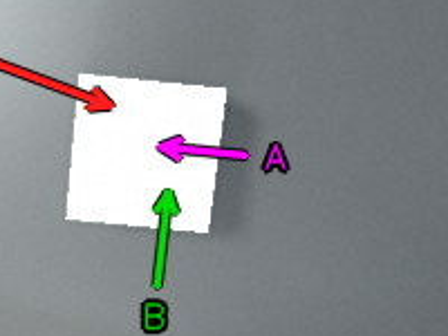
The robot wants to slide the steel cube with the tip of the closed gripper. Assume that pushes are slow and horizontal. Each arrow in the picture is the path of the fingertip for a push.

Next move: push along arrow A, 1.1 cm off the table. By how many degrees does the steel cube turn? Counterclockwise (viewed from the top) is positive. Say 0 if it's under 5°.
0
